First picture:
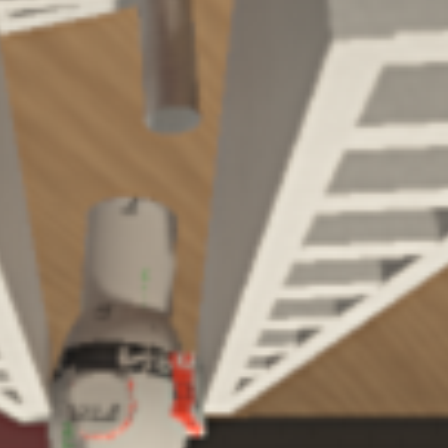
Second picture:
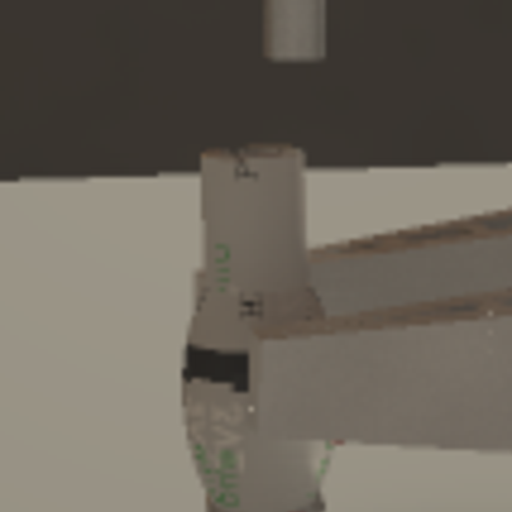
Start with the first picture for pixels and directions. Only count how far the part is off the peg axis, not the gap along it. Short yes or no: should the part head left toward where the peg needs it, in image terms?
No
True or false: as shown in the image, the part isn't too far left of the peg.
False
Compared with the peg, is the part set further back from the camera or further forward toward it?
Further back
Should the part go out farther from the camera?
No
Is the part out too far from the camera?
Yes
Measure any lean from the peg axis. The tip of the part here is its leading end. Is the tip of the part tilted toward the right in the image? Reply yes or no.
yes
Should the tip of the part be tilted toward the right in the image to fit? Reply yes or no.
no
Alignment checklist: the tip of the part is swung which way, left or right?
right
